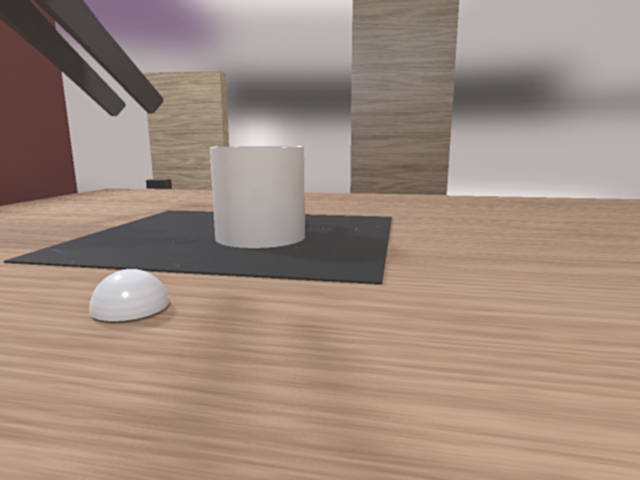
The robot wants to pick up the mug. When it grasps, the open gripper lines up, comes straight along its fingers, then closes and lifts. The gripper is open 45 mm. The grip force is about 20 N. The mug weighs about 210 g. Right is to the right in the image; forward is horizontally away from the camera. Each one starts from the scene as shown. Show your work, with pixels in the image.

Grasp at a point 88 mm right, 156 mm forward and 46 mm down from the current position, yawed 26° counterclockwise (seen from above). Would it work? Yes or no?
Open fingertips: [267, 164] and [308, 165]
Their height above the table: 62 mm
Way in: clear.
The fingers overlap it by 35 mm from their tips.
Width at the pads: 12 mm
Once gripped, the pads press on it head-on.
Weight: about 210 g
Center of mass: [262, 199]
The pads can hold that.
Answer: Yes

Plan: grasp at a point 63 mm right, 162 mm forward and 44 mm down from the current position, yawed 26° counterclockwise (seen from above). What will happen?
Open fingertips: [244, 162] and [284, 162]
Their height above the table: 65 mm
Way in: a finger hits the mug at [280, 158].
Answer: A finger hits the mug on the way in.

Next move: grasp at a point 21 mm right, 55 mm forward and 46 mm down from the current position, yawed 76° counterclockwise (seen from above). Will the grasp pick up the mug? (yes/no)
Open fingertips: [168, 174] and [221, 171]
Their height above the table: 62 mm
Way in: a finger hits the mug at [237, 147].
Answer: no
